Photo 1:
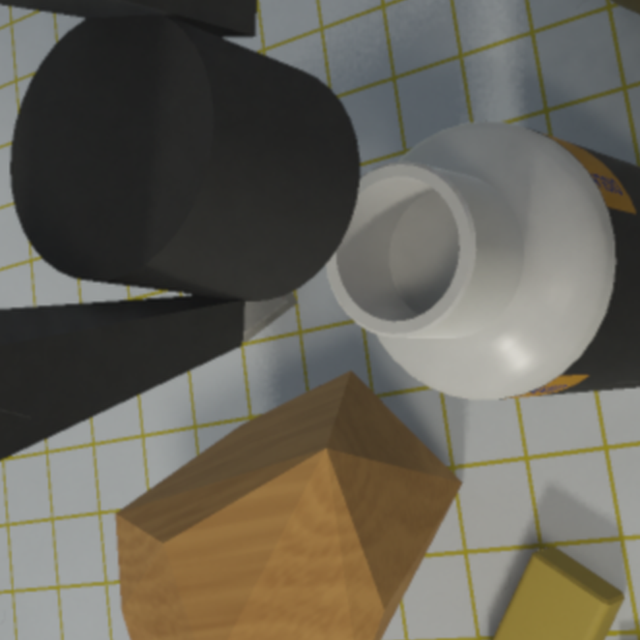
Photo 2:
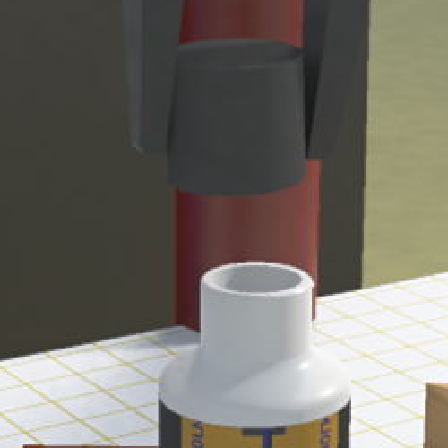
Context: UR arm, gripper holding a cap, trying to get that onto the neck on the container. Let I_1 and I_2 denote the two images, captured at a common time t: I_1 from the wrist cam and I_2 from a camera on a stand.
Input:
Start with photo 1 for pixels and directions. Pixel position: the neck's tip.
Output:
(395, 248)
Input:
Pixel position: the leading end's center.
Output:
(261, 182)
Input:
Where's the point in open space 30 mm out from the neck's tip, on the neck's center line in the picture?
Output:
(278, 233)
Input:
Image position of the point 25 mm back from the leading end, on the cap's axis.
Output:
(135, 149)
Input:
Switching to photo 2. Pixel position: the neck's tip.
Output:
(256, 278)
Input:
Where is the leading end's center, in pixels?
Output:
(236, 177)
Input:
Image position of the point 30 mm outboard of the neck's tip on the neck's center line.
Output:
(258, 160)
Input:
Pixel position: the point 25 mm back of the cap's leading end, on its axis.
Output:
(232, 74)
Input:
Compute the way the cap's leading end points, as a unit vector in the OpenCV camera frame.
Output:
[0.00, 0.95, 0.31]
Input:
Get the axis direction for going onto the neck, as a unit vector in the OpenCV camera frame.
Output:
[-0.04, 0.96, 0.28]
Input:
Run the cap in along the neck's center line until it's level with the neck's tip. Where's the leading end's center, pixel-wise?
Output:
(235, 287)
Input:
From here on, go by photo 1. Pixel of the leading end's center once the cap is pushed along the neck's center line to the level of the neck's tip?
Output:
(370, 202)
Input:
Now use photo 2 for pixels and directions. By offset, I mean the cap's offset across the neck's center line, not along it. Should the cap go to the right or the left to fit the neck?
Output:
It should go to the right.
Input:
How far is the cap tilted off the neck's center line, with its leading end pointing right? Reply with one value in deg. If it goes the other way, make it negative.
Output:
3
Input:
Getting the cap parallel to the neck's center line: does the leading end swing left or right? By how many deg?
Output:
left, 3°
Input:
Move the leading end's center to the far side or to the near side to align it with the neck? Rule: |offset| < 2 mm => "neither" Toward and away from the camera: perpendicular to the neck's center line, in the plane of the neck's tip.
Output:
far side
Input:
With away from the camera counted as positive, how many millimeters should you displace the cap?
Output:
7 mm
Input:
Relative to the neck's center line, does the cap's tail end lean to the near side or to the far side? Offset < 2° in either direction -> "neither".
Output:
neither
